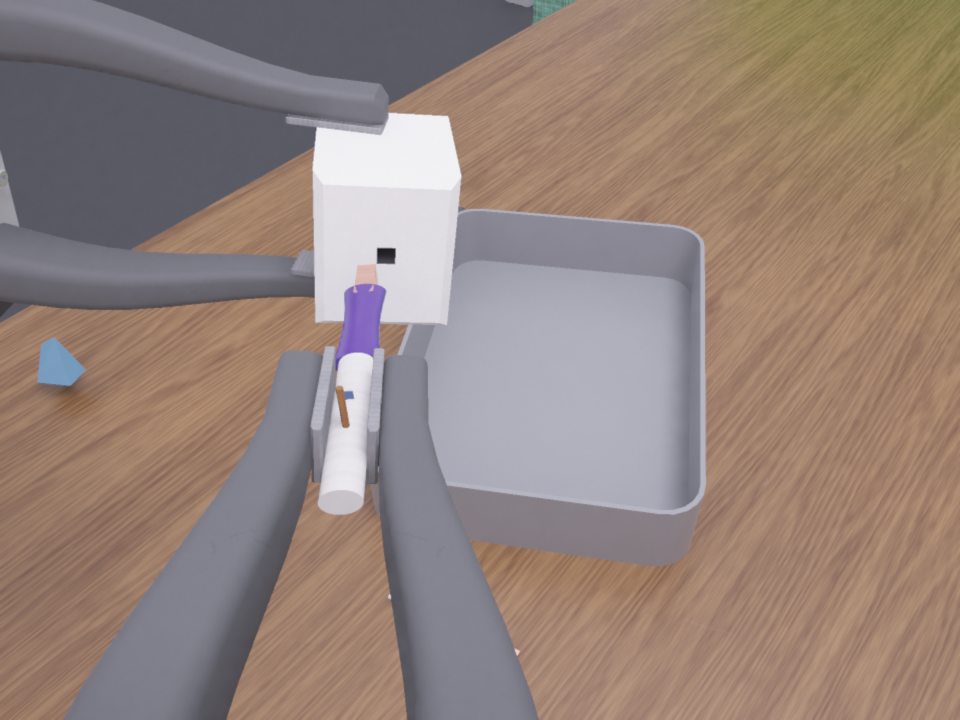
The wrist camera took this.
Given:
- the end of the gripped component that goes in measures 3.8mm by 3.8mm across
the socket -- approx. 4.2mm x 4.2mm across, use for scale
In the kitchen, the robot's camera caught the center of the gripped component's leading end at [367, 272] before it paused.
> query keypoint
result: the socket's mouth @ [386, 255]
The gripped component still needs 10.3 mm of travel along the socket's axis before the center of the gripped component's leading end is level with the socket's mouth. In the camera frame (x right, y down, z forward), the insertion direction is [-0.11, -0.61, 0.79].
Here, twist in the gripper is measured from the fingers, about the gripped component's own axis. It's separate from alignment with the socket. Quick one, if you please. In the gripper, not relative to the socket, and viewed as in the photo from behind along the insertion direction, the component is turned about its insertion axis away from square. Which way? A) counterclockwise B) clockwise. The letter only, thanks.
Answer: A
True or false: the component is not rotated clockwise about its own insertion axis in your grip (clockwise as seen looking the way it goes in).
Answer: True
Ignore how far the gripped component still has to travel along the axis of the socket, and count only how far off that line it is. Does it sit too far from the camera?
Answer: No.
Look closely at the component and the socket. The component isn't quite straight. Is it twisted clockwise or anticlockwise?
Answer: anticlockwise
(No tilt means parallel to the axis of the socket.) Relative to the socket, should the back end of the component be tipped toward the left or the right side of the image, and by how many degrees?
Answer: Toward the right side, 3 degrees
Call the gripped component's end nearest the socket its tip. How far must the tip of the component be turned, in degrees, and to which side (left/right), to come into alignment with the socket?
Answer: 3 degrees, left
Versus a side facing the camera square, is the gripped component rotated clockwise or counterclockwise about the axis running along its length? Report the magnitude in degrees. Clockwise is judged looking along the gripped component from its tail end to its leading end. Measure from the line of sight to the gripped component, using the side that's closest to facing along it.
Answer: 13 degrees counterclockwise
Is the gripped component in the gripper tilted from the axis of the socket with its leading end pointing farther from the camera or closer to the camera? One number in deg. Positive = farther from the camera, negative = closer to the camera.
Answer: 5
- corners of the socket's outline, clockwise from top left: [376, 247], [396, 247], [395, 264], [376, 263]
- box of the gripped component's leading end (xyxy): [357, 263, 378, 281]
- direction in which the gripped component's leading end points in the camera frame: [-0.06, -0.53, 0.85]
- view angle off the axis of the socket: 30 degrees
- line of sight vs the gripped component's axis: 26 degrees
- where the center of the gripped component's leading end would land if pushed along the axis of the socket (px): [367, 247]
